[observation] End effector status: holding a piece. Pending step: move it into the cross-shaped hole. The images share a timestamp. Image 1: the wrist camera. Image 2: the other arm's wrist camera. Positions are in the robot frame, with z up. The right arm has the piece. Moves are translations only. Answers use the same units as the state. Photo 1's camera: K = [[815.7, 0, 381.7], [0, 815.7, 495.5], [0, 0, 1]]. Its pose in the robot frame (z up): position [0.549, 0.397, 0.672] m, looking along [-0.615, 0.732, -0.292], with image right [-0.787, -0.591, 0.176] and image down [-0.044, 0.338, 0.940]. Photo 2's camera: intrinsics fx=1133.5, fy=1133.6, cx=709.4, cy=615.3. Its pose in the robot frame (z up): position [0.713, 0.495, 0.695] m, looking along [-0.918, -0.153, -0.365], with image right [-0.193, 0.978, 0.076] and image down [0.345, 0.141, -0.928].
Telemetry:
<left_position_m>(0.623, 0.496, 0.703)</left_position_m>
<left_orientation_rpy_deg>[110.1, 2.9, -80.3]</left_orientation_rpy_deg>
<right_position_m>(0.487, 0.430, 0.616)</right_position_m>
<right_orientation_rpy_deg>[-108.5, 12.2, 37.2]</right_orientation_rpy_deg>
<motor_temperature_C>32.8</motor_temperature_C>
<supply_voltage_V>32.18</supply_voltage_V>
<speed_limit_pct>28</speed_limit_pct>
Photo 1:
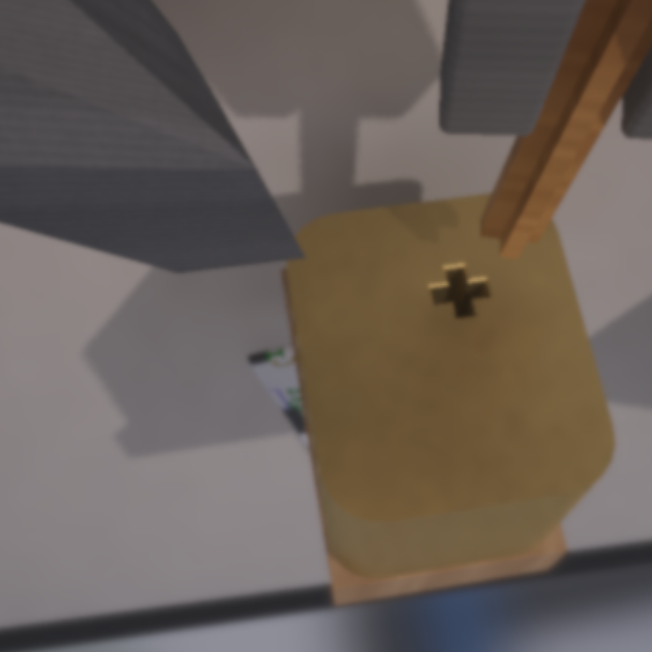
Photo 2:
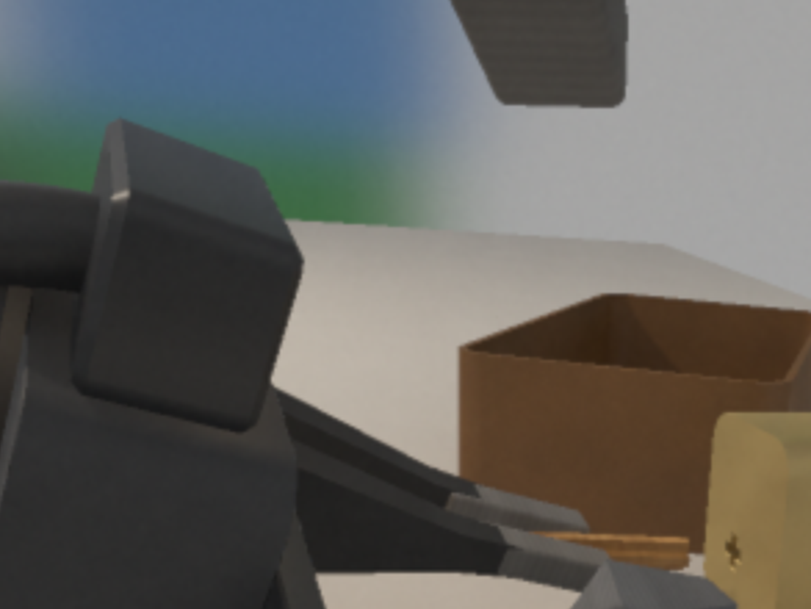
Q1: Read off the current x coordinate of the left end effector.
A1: 0.623
